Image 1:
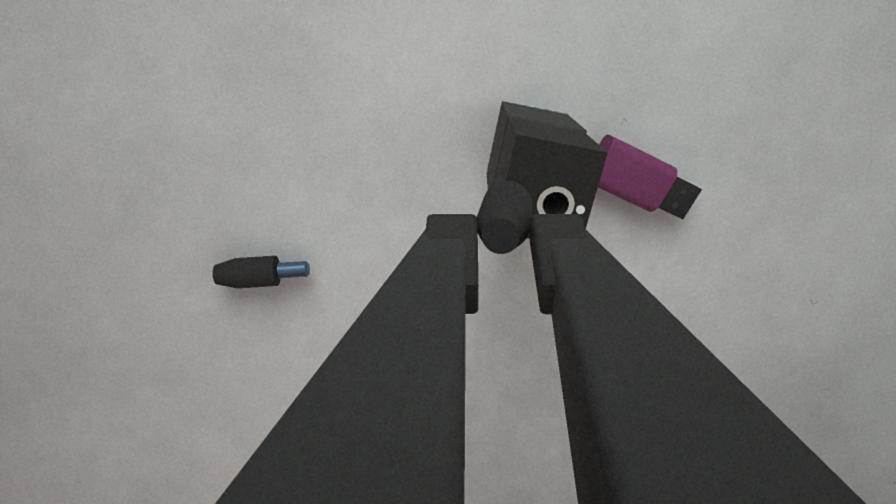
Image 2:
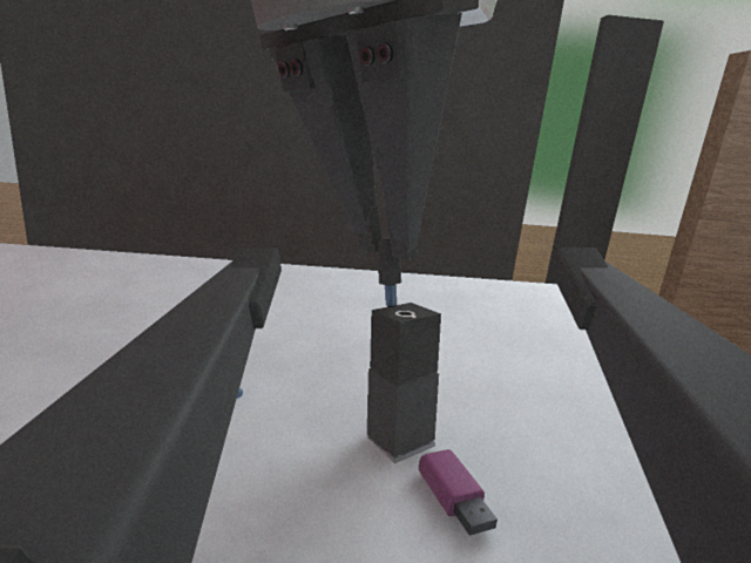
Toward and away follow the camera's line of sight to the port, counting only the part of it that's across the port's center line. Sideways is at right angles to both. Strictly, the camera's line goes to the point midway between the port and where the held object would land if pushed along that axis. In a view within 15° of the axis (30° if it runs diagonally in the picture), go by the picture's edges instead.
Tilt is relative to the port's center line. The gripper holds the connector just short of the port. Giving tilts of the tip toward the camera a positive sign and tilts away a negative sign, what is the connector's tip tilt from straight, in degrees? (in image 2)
+4°
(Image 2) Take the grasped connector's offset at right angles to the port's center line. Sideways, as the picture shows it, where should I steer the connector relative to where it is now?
Further right
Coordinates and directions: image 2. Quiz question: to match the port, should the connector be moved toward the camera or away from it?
Toward it
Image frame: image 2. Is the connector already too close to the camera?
No
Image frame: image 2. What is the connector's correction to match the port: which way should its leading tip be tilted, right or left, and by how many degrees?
Left, 5 degrees
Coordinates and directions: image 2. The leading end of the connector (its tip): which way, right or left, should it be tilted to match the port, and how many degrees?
Left, 5°
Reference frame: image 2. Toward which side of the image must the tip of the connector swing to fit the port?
Left
